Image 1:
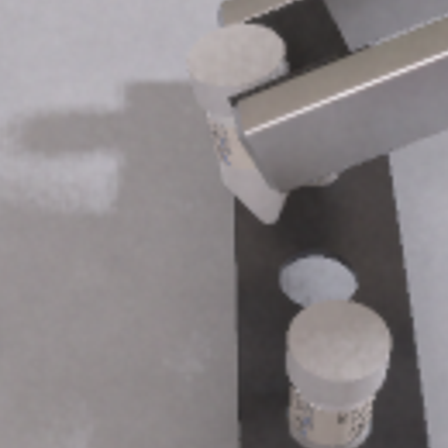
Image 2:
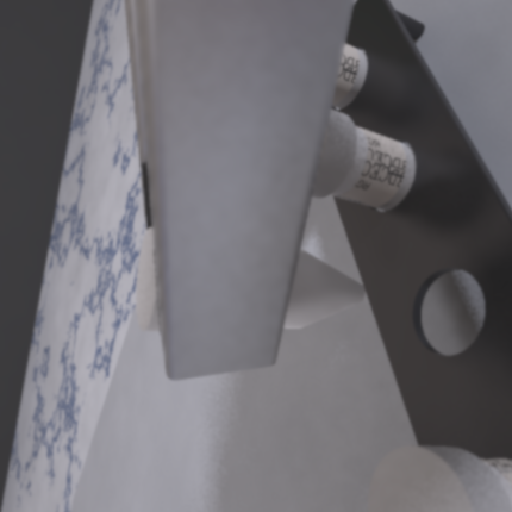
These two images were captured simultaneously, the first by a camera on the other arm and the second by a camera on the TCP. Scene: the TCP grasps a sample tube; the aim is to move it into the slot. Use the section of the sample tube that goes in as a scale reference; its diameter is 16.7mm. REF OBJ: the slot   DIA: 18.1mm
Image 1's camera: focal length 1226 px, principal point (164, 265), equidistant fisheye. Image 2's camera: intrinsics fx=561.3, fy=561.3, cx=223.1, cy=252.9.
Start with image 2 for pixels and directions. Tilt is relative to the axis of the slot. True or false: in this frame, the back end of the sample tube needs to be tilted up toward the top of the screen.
True

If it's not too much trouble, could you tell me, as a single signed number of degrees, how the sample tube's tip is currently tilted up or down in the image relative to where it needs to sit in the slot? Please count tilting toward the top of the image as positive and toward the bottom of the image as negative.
+6°

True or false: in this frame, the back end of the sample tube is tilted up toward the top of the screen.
False

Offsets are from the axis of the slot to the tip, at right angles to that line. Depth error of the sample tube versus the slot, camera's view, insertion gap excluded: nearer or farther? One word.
farther

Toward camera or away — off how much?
15 mm away from the camera.

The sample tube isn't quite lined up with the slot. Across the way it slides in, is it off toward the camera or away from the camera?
away

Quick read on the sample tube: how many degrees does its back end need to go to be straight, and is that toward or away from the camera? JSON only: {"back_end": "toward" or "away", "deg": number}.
{"back_end": "toward", "deg": 8}

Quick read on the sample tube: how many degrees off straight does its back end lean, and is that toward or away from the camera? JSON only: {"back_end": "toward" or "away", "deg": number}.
{"back_end": "away", "deg": 8}
